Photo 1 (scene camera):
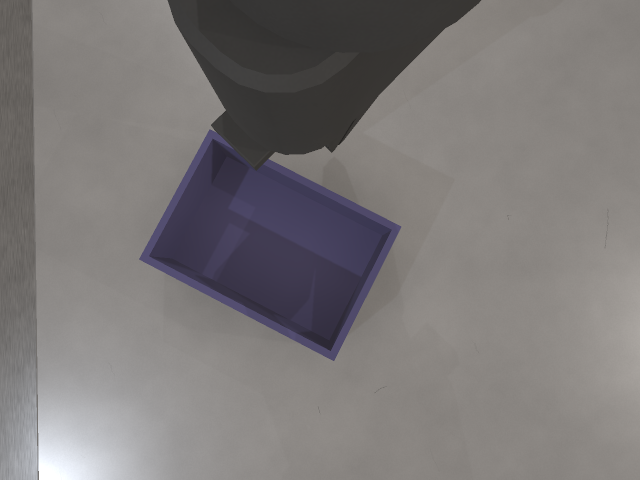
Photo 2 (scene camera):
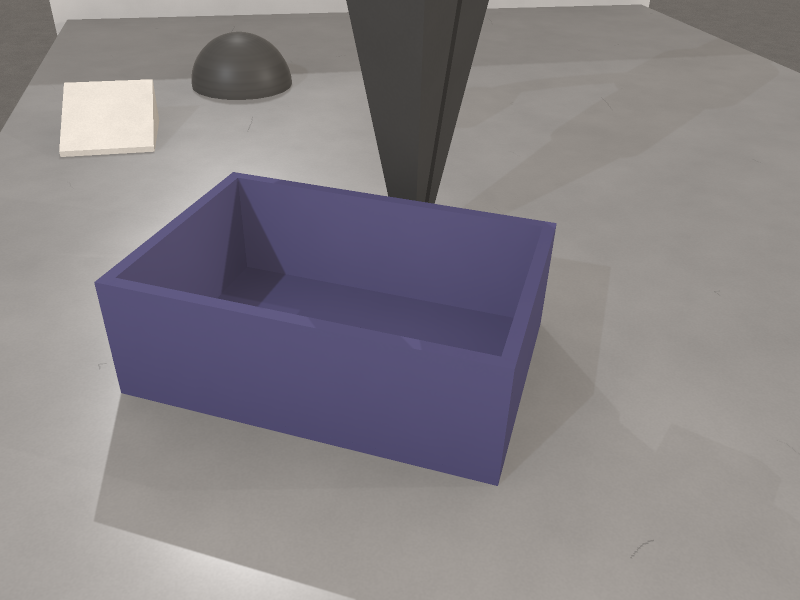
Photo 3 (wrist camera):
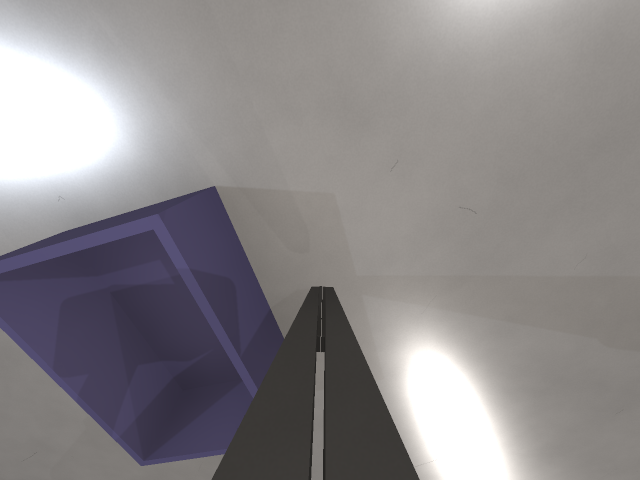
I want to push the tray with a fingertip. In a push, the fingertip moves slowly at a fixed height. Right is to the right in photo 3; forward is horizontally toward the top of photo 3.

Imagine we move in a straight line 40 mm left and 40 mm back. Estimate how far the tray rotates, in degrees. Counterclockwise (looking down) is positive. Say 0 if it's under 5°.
-23

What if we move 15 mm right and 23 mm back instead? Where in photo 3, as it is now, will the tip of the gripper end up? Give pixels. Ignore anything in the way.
(351, 331)

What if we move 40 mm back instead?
(321, 354)

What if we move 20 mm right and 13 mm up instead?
(368, 311)
